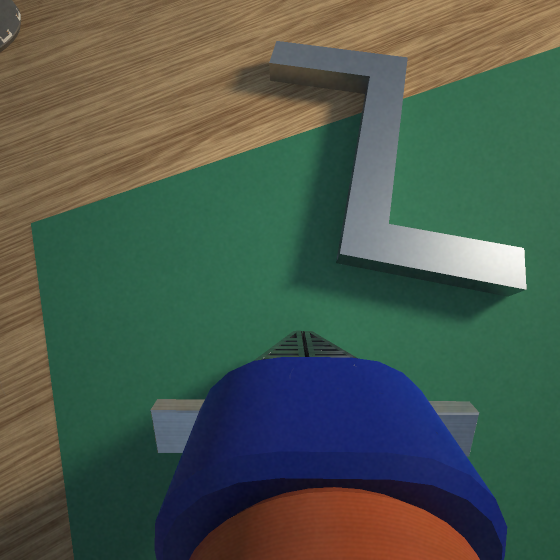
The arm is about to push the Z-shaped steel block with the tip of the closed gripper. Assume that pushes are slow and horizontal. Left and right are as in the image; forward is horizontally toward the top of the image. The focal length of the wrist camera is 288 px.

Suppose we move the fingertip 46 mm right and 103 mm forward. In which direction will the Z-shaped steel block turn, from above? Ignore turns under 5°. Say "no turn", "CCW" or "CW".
no turn

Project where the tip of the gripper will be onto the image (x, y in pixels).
(372, 175)
